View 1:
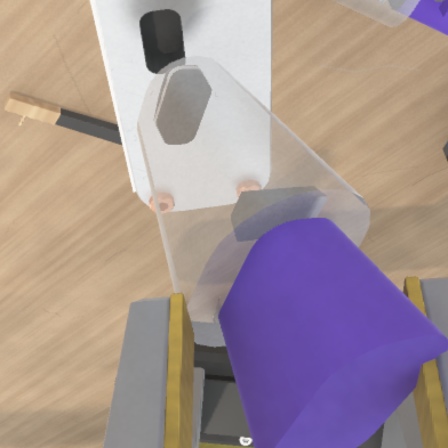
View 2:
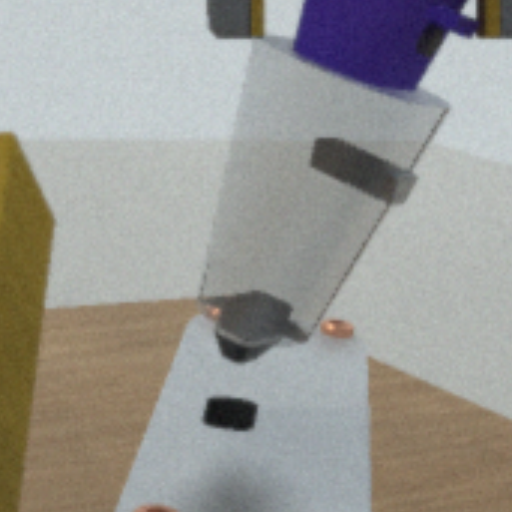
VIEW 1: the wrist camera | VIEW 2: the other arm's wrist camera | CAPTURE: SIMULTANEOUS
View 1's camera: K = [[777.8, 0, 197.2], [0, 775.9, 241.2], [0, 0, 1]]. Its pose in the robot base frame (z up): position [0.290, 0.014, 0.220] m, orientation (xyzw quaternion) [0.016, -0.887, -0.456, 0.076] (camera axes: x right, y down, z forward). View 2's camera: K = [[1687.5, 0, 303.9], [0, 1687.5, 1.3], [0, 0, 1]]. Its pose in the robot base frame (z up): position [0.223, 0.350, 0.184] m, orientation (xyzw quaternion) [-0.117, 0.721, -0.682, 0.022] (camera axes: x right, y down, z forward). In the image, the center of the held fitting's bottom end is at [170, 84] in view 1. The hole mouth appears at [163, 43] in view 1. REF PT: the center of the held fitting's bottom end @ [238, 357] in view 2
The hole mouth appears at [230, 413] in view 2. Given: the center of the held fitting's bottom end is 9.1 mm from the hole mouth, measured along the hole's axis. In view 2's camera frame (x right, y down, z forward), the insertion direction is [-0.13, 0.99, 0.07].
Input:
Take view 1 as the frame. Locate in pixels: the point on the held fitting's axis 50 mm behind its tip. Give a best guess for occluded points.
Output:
[287, 299]
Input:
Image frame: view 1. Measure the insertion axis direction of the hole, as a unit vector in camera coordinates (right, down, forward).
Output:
[-0.12, -0.81, 0.57]
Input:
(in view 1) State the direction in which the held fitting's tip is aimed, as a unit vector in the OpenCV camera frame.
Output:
[-0.37, -0.75, 0.56]
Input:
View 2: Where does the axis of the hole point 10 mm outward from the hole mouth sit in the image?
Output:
[238, 347]
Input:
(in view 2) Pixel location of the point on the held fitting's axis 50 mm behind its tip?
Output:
[366, 41]
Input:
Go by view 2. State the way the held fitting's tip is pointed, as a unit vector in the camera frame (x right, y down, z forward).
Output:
[-0.37, 0.93, 0.07]
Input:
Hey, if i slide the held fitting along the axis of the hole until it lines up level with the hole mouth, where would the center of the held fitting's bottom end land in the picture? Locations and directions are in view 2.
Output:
[230, 417]
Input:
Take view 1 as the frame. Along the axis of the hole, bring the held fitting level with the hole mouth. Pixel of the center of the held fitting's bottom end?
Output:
[165, 50]
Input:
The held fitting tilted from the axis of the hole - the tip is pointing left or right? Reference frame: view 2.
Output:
Left
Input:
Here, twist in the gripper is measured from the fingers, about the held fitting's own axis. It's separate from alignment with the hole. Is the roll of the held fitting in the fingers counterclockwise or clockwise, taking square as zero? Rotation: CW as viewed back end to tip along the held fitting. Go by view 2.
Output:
Clockwise
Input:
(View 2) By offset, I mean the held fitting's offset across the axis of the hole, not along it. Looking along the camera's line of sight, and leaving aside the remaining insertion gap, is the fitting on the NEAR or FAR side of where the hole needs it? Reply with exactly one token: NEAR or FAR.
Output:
NEAR
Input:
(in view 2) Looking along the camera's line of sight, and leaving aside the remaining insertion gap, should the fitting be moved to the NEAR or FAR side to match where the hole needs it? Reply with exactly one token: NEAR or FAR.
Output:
FAR
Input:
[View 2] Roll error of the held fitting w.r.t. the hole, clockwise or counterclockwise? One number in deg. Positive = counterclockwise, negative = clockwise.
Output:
-22
